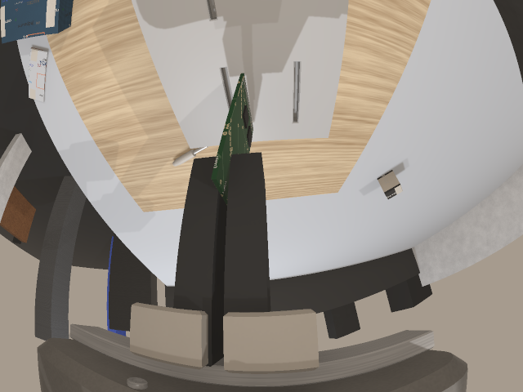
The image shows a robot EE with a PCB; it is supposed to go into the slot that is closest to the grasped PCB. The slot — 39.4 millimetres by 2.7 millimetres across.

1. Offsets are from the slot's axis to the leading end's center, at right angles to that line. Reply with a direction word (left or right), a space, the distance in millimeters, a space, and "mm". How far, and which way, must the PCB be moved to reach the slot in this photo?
left 10 mm
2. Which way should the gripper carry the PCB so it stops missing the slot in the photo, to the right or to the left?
It should carry it to the left.
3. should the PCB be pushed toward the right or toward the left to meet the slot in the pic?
toward the left
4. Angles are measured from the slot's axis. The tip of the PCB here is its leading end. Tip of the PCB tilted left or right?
Right
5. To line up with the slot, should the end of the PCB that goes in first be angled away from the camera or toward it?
away
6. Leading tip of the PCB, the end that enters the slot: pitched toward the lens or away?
Toward the lens
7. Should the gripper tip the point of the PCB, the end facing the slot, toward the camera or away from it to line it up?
Away from it
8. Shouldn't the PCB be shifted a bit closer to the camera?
No
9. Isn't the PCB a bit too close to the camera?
Yes
